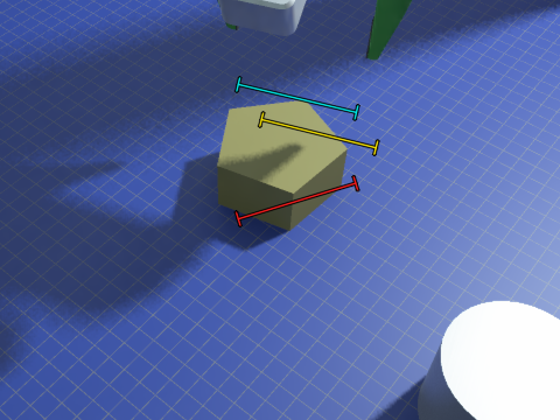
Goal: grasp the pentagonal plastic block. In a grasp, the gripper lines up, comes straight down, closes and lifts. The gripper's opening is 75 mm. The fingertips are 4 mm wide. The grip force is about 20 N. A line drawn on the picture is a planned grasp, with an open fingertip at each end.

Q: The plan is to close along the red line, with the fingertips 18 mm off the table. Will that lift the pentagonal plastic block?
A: No.
